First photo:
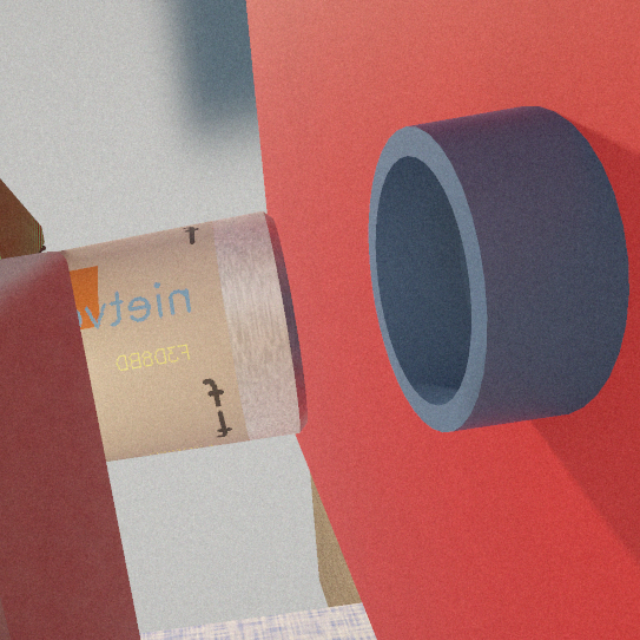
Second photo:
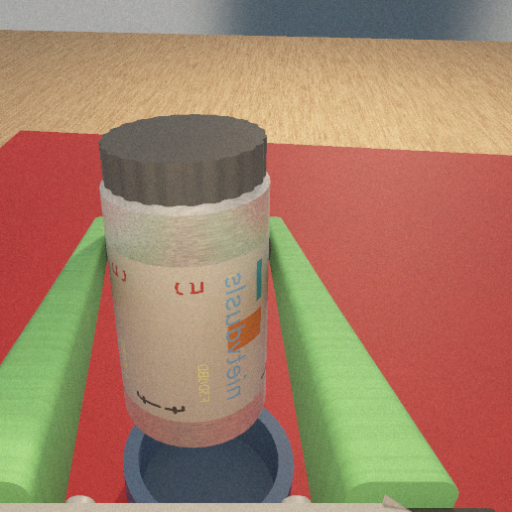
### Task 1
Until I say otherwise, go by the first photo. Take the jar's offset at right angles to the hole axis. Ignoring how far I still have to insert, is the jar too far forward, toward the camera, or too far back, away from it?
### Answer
It's too far back.
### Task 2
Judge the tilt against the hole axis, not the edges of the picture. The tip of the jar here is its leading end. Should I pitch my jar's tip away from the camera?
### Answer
Yes.
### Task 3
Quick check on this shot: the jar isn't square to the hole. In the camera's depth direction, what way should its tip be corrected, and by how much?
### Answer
Away from the camera, 5°
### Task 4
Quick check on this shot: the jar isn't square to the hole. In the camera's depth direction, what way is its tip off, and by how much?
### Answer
Toward the camera, 5°
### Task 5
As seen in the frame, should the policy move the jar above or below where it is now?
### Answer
Above
